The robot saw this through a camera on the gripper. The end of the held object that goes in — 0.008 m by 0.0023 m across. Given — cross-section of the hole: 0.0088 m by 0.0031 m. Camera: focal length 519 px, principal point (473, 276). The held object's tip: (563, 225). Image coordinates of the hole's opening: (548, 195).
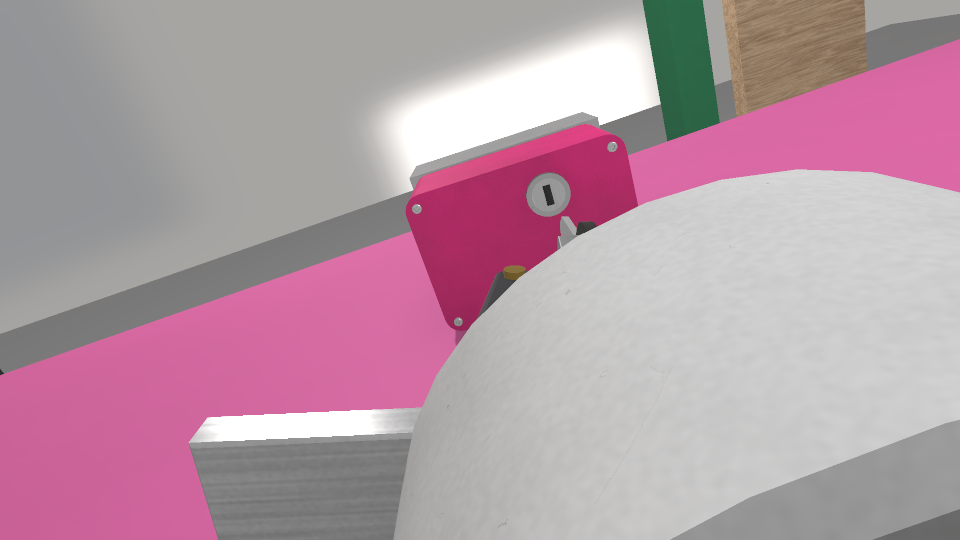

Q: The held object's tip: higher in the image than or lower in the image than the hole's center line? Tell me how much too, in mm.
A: 3 mm lower
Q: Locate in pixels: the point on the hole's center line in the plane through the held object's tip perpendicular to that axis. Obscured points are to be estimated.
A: (562, 216)
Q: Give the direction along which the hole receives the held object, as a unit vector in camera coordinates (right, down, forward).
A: [-0.01, -0.36, 0.93]
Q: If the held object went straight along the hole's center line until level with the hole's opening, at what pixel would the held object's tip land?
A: (549, 202)
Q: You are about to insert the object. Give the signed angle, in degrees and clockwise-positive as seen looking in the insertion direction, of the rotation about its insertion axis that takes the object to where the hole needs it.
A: -14.8°
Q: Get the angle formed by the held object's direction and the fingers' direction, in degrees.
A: 0.0
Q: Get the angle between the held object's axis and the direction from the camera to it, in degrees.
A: 18.7
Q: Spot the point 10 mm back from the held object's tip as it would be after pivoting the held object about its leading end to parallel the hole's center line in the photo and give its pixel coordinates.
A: (568, 233)
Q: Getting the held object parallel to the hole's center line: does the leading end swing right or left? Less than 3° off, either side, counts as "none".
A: none
